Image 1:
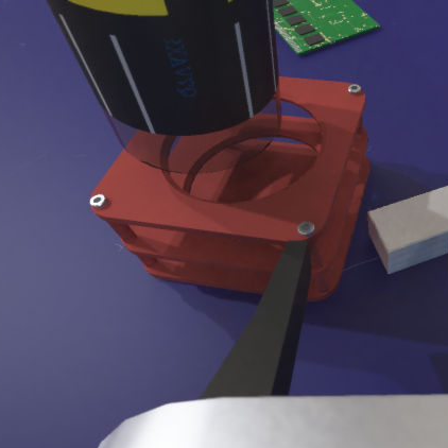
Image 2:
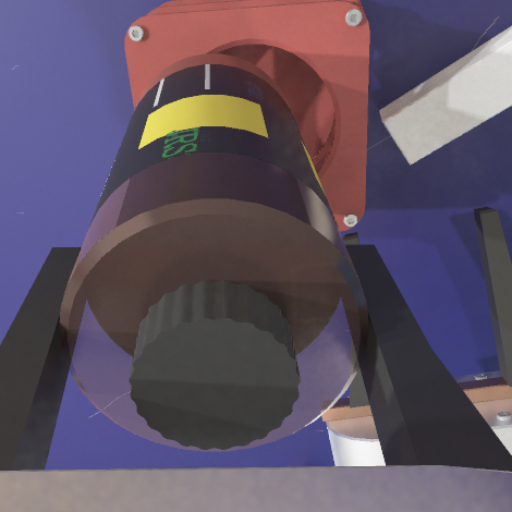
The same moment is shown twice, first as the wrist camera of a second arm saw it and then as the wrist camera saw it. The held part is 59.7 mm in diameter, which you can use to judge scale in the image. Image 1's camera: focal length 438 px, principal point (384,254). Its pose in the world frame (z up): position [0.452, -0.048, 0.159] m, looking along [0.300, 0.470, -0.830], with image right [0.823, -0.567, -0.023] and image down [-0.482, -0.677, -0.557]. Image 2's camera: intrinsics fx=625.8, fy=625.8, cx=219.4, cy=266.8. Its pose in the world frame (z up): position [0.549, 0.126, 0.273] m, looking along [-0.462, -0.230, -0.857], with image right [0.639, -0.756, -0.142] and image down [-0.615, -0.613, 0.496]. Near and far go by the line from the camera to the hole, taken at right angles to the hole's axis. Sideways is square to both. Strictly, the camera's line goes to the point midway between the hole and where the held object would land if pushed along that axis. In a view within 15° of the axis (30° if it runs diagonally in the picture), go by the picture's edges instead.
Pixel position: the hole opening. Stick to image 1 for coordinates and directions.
(244,140)
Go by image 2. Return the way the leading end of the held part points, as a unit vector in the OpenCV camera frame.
[-0.01, -0.50, 0.87]
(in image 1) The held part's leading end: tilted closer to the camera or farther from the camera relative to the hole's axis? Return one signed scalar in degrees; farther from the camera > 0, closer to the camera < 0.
6
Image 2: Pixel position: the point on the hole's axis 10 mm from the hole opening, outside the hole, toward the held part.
(251,137)
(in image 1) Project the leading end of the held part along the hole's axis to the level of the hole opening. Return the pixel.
(210,136)
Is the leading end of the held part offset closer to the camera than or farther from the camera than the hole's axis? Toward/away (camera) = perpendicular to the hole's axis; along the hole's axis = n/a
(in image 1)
Farther
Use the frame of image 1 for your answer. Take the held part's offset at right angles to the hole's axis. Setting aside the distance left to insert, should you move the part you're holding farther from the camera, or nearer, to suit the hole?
Nearer
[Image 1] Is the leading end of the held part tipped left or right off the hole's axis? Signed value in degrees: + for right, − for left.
-7
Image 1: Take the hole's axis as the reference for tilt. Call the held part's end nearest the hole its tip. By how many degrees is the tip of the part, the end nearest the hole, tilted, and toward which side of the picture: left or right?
7° to the left
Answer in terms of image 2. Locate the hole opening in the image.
(253,128)
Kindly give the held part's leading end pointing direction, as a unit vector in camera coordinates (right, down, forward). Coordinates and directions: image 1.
[-0.13, 0.52, 0.84]
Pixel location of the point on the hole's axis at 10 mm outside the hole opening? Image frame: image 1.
(236,120)
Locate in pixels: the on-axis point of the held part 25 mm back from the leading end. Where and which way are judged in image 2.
(212,159)
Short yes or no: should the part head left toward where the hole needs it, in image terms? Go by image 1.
No
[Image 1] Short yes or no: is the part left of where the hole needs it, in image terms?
Yes
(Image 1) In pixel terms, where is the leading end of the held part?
(202,118)
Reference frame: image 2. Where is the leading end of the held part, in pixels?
(212,136)
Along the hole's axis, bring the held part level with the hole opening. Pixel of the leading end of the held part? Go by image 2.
(216,128)
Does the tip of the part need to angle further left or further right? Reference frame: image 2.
Further right
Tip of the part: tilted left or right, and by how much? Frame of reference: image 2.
Left by 8°
